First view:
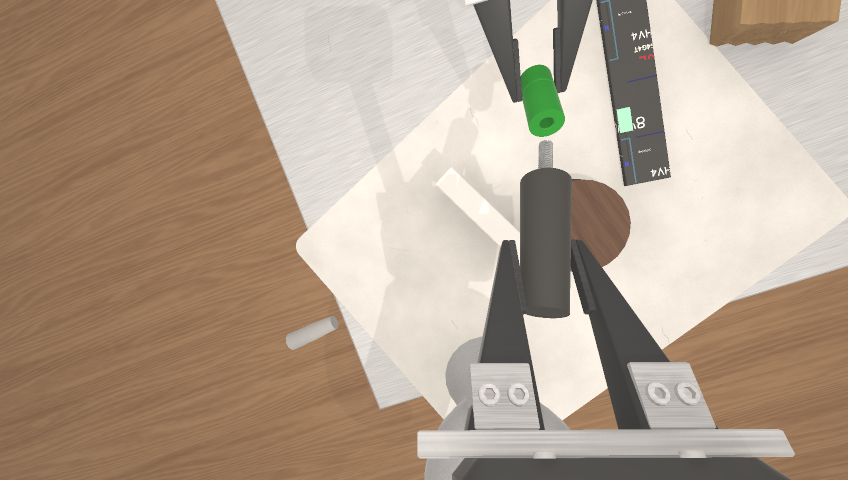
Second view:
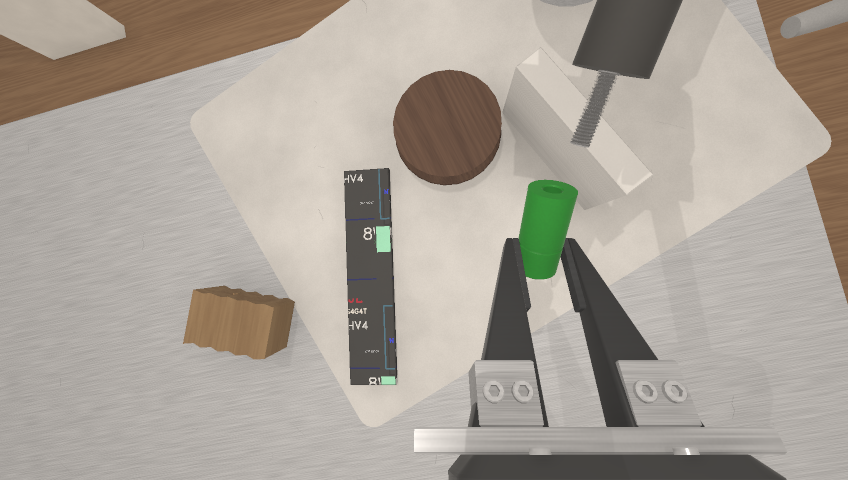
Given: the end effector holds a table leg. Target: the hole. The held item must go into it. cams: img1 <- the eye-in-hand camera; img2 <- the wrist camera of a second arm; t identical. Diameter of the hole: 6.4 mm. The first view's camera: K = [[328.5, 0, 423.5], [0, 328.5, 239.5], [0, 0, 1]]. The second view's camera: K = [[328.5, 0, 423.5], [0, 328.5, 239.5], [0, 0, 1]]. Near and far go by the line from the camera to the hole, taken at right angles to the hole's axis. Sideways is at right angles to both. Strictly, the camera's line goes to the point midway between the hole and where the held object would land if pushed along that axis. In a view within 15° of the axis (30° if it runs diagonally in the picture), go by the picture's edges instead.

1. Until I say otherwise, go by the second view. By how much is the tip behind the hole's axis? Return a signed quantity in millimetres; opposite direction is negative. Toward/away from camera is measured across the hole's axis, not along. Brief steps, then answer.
The second view: tip at (579, 144), hole at (552, 188)
The first view: tip at (545, 144), hole at (546, 123)
Let g be the gap along the axis, d the offset away from the second view's camera, and s the offset to the right in the second view
s ≈ 4.7 mm
In the second view it looks 14.2 mm out along the axis: 0.92 g + 0.38 d - 0.01 s = 14.2
In the first view it looks -2.5 mm across the axis (right is positive): -0.61 d - 0.79 s = -2.5
Solving: g = 16.3 mm, d = -2.0 mm
Answer: -2.0

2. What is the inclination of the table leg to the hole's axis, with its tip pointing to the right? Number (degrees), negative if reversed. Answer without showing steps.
-8

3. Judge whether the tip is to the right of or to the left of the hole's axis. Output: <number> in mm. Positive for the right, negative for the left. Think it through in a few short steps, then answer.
Tip at (579, 144), hole at (552, 188)
Gap along the axis ≈ 16.2 mm
Pushed straight in, it lands at (566, 193)
Its miss has a component of 15.0 px to the right
Scale that way ≈ 3.17 px/mm
Offset = 15.0 / 3.17 = 4.7 mm
Answer: 4.7

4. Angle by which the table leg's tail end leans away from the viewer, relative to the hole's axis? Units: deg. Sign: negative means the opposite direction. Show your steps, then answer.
If it were straight, the table leg would be seen about 75° from end-on
It's seen about 82° from end-on
Its tail end leans 82 - 75 = 7° away from the viewer, so its tip points toward the viewer
Answer: 7

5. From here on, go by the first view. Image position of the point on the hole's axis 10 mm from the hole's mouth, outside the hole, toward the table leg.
(550, 138)

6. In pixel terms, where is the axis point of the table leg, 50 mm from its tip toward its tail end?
(544, 248)

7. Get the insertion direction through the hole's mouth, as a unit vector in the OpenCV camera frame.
[0.00, -0.87, 0.50]

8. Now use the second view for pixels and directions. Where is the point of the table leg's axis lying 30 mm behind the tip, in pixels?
(626, 30)

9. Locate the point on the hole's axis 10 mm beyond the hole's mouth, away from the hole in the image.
(559, 160)

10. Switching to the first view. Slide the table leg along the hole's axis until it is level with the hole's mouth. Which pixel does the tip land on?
(539, 118)

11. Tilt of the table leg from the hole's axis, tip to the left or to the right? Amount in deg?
Right, 11°
